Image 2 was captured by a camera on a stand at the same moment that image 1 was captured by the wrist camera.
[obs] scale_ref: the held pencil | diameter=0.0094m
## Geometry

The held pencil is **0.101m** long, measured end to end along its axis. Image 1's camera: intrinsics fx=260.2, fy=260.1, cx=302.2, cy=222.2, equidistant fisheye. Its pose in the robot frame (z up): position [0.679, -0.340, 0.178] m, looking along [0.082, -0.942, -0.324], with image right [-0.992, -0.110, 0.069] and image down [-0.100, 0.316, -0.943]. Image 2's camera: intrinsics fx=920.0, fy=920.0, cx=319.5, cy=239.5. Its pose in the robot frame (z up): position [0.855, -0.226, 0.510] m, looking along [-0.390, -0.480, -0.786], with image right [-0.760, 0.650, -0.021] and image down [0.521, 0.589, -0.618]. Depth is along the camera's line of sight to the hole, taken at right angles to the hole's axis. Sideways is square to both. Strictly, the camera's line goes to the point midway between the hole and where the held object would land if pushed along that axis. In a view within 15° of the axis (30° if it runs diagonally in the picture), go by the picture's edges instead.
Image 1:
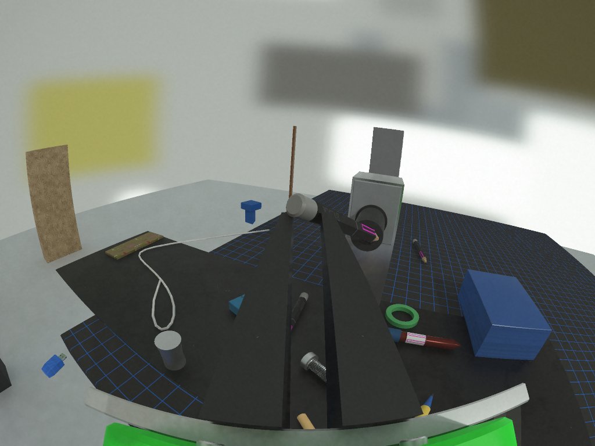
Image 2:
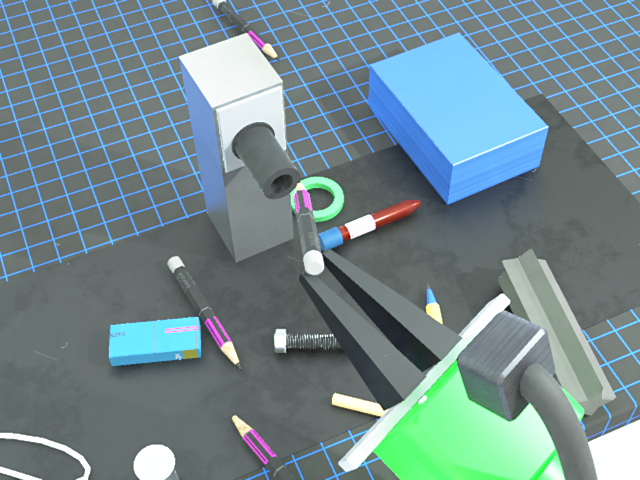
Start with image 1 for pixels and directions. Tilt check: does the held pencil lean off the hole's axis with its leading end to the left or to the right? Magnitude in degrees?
Right, 21°
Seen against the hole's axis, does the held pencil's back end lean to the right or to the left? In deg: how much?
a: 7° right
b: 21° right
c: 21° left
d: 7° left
c
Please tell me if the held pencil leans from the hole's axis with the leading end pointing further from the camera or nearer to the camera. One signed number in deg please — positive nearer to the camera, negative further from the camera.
-24
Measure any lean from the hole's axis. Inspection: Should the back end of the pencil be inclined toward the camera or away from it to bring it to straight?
The back end should be inclined 24° away from the camera.
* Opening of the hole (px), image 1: [366, 235]
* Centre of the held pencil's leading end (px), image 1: [379, 239]
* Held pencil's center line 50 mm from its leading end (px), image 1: [350, 227]
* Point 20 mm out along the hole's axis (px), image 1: [363, 246]
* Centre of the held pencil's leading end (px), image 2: [298, 181]
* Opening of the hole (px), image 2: [281, 183]
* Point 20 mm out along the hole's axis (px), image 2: [297, 206]
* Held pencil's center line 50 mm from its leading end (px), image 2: [306, 220]
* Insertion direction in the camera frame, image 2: [-0.47, -0.69, 0.55]
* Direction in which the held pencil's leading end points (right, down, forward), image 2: [-0.10, -0.47, 0.88]
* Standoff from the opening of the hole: 0.33 cm
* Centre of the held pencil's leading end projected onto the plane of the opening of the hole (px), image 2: [296, 177]
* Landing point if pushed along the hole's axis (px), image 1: [379, 237]
